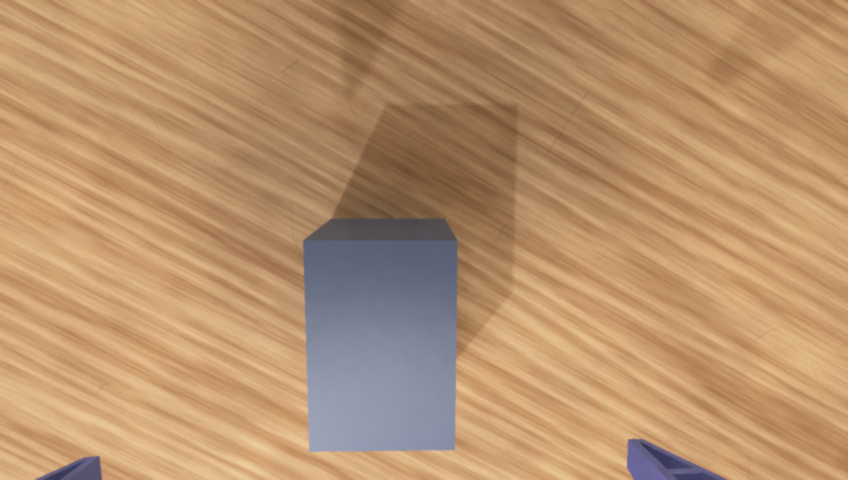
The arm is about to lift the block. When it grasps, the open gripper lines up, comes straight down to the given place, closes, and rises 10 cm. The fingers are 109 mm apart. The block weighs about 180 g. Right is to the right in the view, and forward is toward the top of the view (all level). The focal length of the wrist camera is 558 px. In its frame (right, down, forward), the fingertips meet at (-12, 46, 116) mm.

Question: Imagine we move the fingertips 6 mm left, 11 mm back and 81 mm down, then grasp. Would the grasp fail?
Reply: No

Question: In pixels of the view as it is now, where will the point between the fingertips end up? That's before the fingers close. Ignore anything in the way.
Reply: (366, 367)

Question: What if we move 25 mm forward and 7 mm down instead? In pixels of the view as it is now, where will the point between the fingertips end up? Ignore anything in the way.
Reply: (367, 337)

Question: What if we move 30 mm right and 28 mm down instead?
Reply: (492, 402)

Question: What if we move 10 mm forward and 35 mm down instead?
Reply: (376, 355)

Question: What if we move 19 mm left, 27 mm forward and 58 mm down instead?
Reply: (315, 276)

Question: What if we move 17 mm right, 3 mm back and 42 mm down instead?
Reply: (437, 390)

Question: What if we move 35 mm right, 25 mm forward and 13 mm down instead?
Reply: (523, 323)

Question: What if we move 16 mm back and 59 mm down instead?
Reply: (381, 409)
